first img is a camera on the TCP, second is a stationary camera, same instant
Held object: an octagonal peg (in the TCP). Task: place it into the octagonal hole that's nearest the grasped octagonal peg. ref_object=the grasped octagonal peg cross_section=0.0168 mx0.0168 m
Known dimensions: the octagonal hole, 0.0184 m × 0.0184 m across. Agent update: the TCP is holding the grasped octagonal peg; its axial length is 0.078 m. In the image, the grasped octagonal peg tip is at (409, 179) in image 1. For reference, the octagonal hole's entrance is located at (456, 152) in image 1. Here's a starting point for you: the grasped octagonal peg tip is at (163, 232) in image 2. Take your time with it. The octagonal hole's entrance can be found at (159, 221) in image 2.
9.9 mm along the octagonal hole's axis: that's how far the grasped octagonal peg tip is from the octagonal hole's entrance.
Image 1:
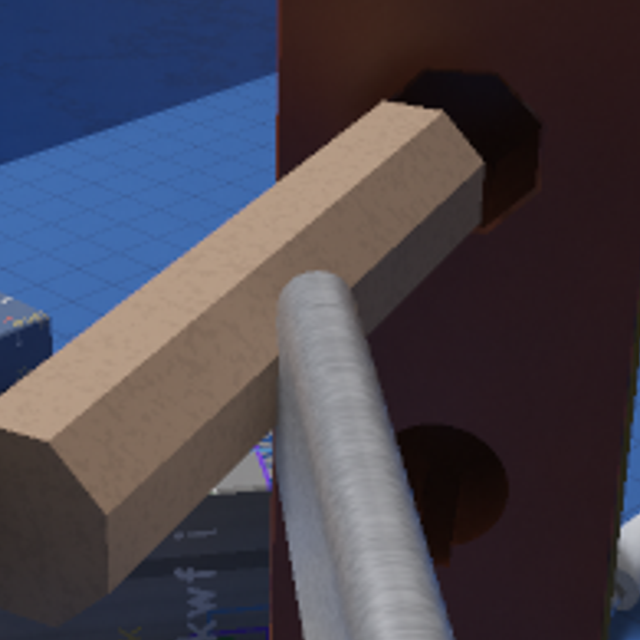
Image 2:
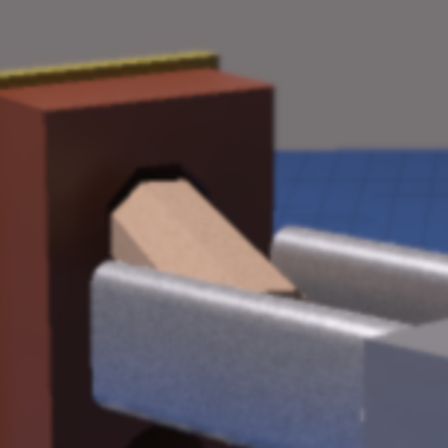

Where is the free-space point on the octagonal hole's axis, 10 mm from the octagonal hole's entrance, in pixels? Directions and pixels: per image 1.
(449, 184)
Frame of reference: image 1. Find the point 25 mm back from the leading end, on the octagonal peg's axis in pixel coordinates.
(311, 264)
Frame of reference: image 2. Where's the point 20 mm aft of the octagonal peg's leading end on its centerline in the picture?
(187, 258)
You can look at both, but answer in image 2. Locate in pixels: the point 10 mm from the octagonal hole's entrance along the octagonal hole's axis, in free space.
(187, 231)
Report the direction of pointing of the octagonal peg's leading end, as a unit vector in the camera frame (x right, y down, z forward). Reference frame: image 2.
[-0.06, -0.29, 0.95]
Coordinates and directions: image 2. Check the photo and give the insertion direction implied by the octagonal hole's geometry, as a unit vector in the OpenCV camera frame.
[-0.35, -0.26, 0.90]
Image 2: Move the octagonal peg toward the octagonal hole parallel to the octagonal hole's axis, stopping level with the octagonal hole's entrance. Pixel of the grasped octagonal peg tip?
(136, 222)
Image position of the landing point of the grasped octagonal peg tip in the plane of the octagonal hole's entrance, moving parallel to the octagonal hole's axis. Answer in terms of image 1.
(418, 147)
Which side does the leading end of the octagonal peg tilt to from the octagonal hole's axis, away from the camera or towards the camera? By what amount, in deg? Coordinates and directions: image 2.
15° away
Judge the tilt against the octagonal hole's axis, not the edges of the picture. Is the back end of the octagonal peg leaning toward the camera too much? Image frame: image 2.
Yes
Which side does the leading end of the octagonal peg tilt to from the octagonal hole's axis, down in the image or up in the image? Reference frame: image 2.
up
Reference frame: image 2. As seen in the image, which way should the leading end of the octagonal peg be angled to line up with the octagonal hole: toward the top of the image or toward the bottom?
bottom
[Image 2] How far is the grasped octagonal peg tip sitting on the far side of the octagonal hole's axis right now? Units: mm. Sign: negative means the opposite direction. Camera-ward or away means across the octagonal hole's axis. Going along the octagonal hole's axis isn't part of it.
-4.1
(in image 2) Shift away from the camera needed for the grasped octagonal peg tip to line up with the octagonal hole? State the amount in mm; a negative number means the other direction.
+4.1
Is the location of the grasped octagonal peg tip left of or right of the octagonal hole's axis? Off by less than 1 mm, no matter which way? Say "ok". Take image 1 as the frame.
left
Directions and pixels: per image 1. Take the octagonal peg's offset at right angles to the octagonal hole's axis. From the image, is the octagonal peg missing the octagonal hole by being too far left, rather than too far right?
Yes
